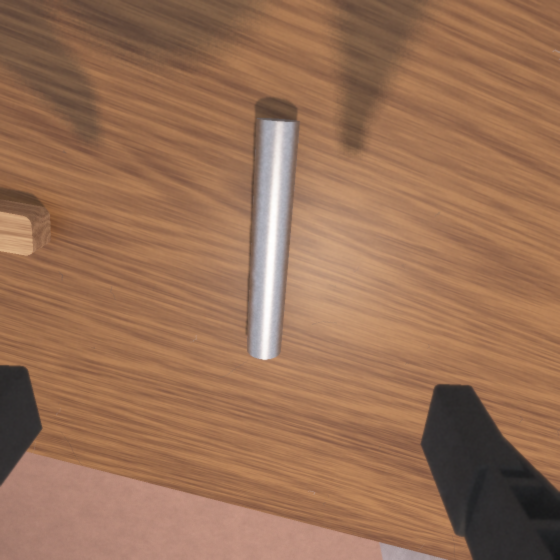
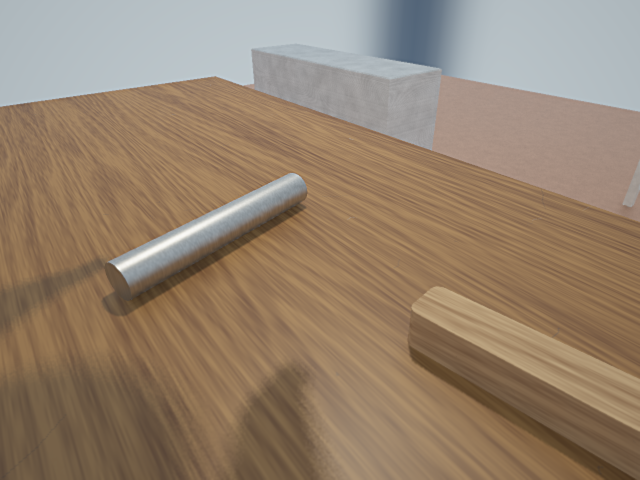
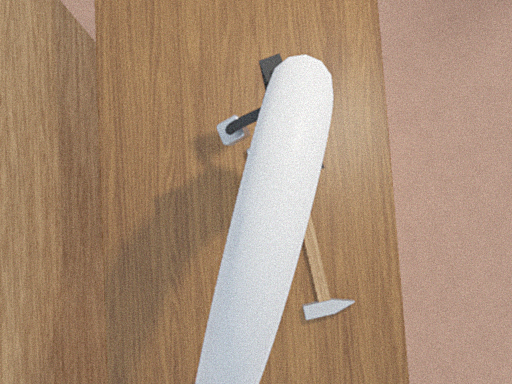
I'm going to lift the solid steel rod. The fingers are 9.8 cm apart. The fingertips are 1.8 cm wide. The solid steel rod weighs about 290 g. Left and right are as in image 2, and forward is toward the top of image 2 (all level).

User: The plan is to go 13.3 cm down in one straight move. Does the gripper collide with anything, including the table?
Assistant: Yes
